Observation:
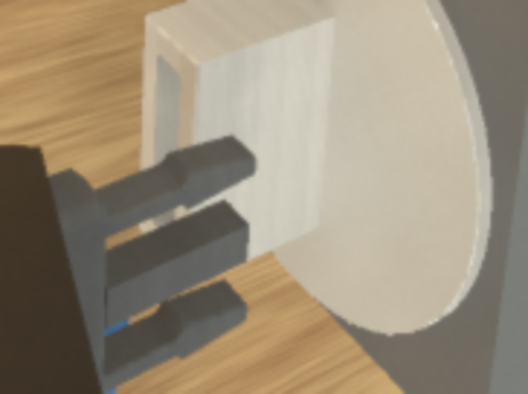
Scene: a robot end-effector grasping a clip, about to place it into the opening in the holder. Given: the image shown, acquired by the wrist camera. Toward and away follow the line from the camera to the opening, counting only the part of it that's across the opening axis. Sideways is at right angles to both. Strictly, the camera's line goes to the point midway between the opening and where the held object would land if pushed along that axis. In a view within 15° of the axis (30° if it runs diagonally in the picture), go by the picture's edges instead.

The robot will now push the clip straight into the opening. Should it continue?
Not yet. Shift the clip 10.9 mm toward the top of the picture and 12.5 mm further from the camera. Then guide it straight in.
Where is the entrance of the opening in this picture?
(165, 151)
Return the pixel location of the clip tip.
(239, 228)
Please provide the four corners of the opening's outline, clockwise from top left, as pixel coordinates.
(156, 52), (181, 75), (174, 249), (151, 222)
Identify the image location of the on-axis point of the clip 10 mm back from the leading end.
(163, 262)
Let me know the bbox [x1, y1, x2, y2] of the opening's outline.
[151, 52, 181, 249]
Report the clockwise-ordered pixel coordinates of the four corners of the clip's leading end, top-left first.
(231, 132), (256, 157), (246, 322), (222, 294)
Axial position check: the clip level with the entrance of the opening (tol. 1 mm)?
yes
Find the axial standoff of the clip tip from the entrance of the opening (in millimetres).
0.6
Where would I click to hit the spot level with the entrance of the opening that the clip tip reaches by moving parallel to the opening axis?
(243, 226)
